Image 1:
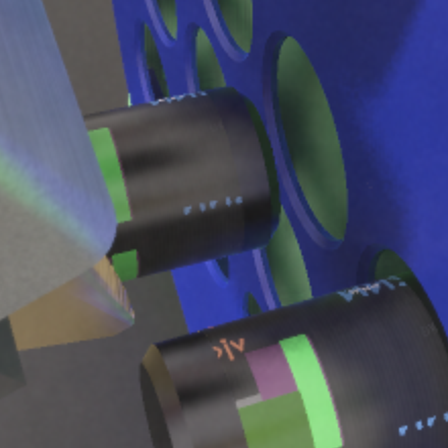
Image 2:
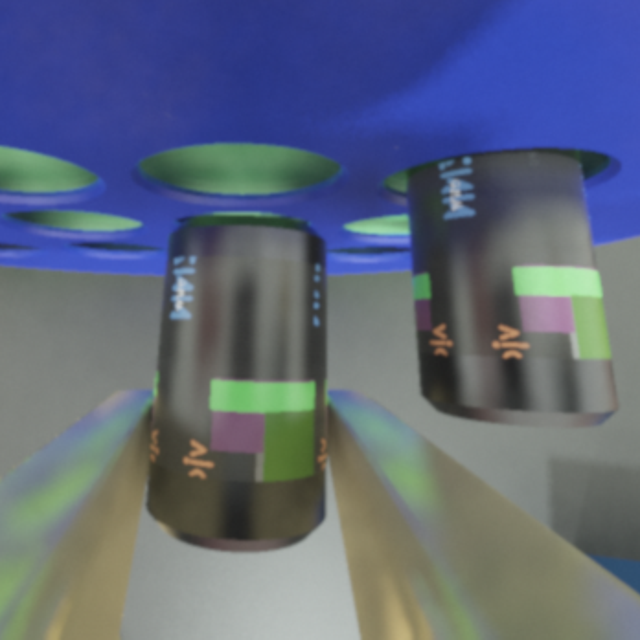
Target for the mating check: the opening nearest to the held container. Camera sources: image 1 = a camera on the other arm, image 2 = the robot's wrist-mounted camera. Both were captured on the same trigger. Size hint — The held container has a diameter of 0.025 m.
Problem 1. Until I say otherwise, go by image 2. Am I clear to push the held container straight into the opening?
Yes. It's lined up and straight, so slide it straight in.
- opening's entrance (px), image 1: (301, 140)
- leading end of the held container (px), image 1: (257, 163)
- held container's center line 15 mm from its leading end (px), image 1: (161, 184)
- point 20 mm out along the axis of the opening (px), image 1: (176, 172)
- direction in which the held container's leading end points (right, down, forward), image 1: [0.96, -0.20, 0.21]
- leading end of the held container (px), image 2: (248, 229)
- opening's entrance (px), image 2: (240, 181)
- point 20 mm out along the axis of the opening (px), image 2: (238, 308)
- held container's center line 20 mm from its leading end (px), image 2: (242, 360)
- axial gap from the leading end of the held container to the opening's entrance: 7.6 mm
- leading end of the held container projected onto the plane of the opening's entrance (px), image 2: (248, 183)
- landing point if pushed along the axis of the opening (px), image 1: (304, 151)
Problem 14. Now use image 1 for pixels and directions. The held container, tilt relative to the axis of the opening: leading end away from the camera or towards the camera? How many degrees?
1° towards
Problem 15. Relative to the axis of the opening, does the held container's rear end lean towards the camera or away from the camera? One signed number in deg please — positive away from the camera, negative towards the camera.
+1
